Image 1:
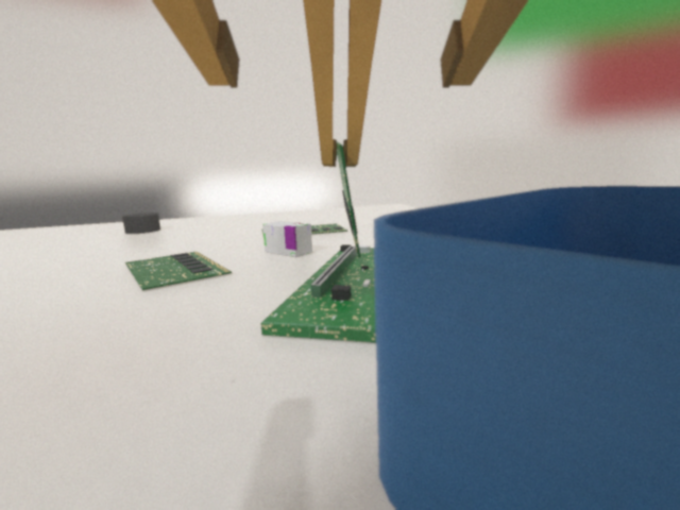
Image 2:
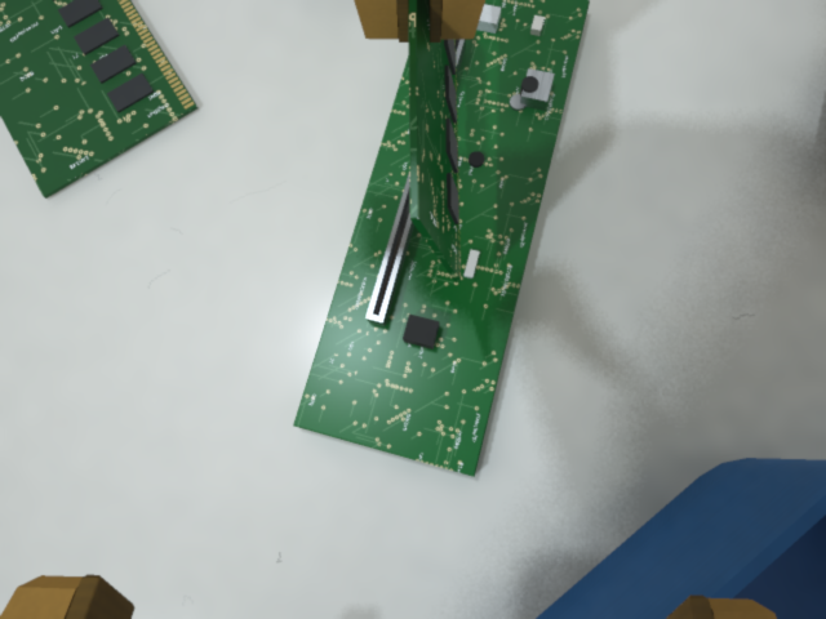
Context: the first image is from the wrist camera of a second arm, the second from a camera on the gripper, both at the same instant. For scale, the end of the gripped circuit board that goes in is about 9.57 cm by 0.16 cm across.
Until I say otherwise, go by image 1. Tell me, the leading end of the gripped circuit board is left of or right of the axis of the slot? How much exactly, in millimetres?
right, 11.0 mm

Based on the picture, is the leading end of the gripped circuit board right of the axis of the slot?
yes

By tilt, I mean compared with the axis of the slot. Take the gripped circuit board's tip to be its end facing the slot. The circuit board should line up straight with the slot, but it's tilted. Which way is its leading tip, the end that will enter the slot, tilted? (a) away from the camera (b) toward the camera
a

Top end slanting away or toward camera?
toward

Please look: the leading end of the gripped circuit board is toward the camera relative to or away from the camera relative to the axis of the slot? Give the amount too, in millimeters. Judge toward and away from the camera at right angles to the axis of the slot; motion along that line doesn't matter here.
away, 8.0 mm

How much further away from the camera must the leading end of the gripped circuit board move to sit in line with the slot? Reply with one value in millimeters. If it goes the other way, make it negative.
-8.0

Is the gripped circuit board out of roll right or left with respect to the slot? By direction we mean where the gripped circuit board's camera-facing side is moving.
right

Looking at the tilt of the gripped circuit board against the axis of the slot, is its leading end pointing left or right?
right

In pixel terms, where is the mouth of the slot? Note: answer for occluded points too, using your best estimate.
[337, 261]

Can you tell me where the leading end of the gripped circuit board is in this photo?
[353, 235]

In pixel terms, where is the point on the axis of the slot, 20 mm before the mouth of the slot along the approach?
[336, 231]

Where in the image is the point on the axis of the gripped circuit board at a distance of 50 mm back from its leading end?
[340, 158]

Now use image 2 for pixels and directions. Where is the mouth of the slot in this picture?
[418, 168]

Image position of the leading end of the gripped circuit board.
[454, 117]

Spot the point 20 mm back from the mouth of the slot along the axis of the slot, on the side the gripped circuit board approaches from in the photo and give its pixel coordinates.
[414, 135]

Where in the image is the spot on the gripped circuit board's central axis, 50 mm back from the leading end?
[421, 8]

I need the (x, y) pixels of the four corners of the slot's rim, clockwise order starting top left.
[452, 40], [459, 41], [380, 310], [373, 308]

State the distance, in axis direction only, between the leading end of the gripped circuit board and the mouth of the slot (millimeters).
15.8 mm

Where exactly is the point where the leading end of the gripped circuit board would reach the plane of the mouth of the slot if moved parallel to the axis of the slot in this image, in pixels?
[454, 144]

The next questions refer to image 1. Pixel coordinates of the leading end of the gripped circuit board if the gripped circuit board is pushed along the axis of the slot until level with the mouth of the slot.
[354, 258]

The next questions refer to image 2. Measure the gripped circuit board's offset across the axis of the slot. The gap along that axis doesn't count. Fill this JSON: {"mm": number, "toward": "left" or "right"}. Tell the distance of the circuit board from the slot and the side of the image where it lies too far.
{"mm": 11.6, "toward": "right"}

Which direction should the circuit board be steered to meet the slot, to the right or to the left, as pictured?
It should be steered to the left.
